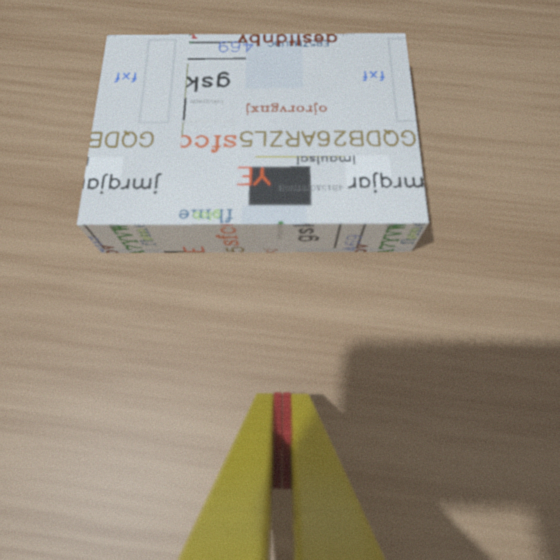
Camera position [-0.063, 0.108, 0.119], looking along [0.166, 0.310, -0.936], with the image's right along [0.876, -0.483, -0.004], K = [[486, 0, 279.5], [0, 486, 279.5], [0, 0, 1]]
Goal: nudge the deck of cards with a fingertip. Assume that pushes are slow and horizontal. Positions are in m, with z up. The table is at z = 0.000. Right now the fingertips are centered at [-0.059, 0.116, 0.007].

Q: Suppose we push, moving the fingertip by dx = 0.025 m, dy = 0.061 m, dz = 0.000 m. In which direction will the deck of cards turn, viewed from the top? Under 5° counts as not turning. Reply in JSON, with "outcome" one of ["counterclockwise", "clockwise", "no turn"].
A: {"outcome": "no turn"}

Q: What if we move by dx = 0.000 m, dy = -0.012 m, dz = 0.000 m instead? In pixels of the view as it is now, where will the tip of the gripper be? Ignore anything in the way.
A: [309, 468]
